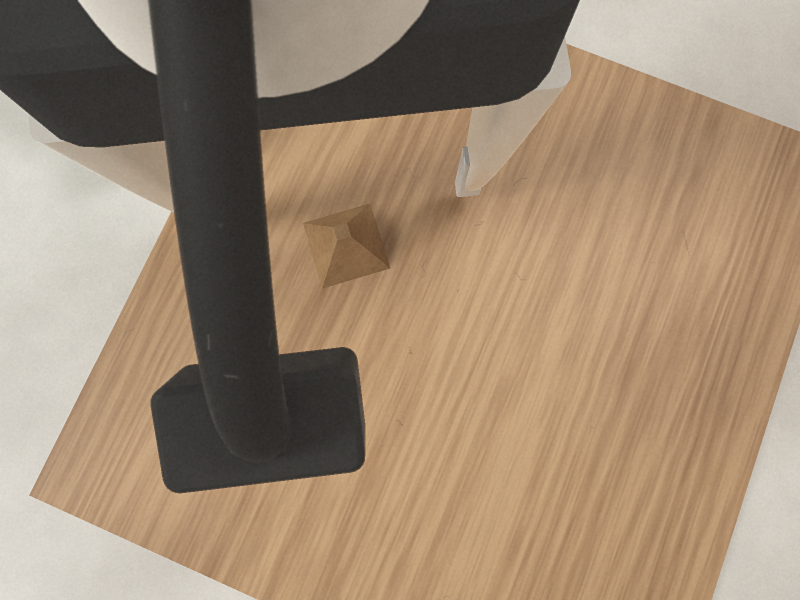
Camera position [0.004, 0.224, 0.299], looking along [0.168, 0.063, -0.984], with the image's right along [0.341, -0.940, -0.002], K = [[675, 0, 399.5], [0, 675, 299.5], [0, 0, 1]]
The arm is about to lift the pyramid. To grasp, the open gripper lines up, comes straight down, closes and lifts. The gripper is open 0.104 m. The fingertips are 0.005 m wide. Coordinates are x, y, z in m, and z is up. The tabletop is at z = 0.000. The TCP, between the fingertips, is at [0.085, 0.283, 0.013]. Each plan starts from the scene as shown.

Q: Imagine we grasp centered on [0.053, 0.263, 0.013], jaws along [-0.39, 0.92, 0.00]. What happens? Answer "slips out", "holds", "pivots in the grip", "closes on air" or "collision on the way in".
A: closes on air

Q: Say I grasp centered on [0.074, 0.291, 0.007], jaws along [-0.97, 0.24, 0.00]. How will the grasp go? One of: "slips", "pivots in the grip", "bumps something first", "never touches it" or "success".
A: slips
